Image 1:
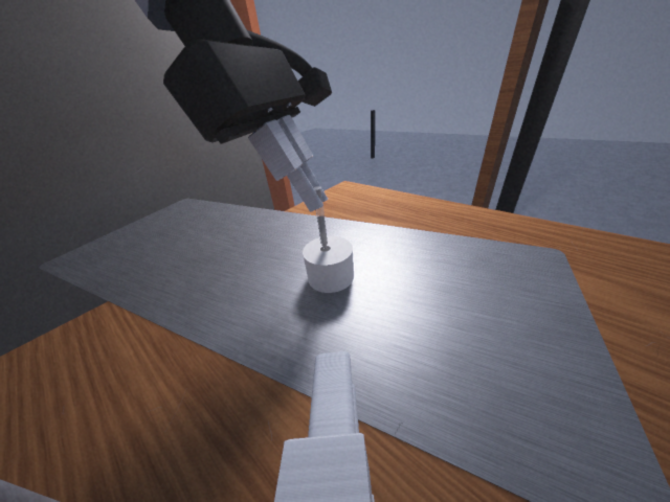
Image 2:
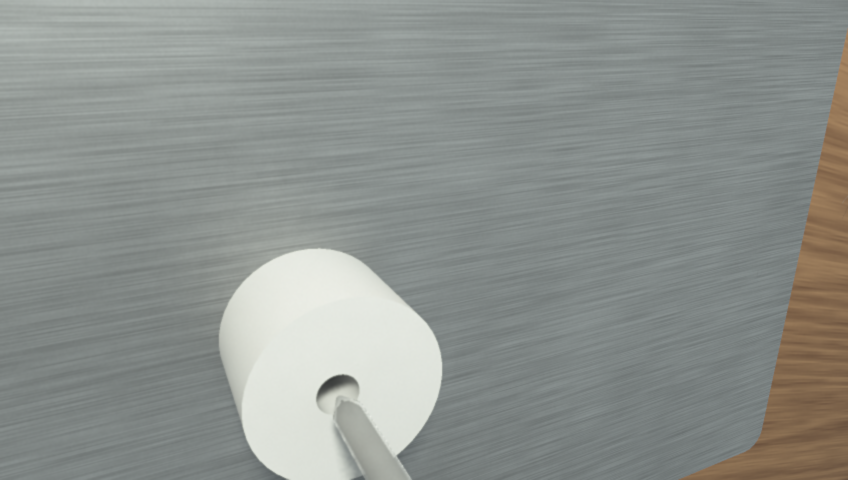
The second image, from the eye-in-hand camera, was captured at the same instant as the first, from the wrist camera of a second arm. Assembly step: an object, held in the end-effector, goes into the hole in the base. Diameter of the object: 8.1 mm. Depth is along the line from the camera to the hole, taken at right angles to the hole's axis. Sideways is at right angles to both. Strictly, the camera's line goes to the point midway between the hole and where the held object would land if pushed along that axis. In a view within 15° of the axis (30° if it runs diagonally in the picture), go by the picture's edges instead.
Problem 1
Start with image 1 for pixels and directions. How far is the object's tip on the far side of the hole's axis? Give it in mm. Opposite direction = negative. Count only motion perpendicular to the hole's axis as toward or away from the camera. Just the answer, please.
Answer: -1.2
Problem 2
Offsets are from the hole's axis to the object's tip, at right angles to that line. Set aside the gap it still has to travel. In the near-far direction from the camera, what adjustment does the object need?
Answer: Move it farther from the camera.
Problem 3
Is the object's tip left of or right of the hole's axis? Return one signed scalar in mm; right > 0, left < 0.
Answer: -0.4
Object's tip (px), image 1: (325,249)
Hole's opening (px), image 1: (325,248)
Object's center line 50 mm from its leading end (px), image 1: (319,206)
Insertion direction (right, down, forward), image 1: [0.09, 0.82, 0.57]
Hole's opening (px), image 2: (338,394)
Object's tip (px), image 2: (339,398)
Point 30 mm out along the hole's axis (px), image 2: (381,466)
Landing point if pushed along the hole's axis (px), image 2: (339,398)
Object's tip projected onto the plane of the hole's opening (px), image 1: (325,249)
